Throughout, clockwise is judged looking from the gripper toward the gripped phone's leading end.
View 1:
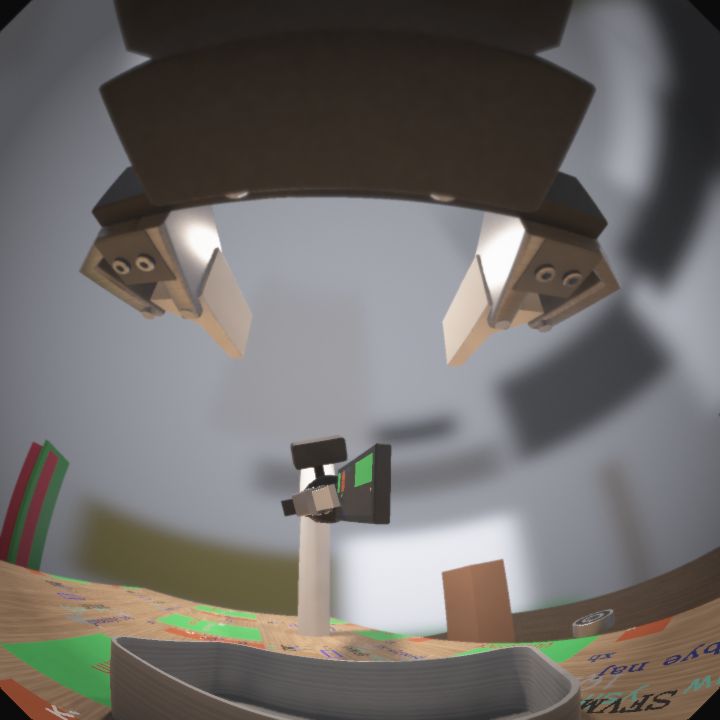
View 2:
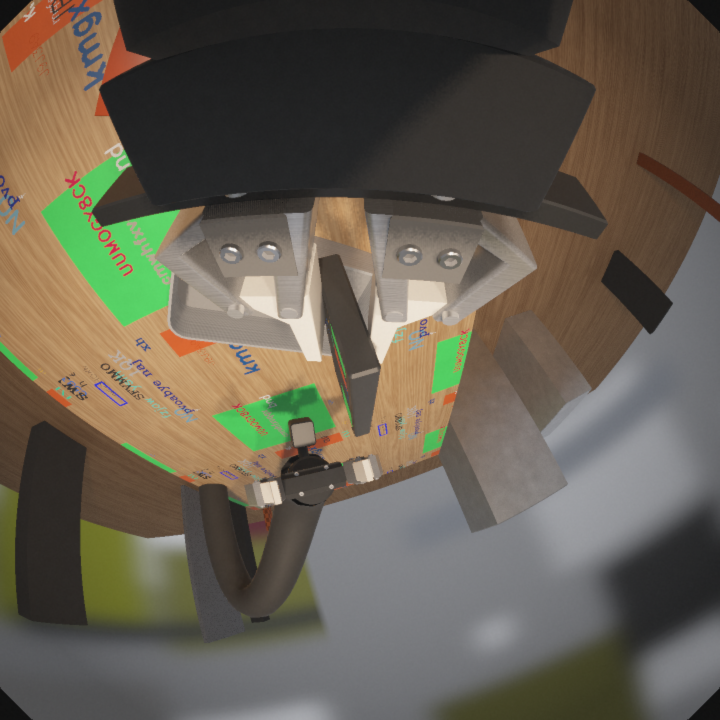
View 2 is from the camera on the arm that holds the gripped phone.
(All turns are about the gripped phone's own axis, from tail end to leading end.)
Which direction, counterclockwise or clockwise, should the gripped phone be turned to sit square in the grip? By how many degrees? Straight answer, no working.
clockwise, 19 degrees
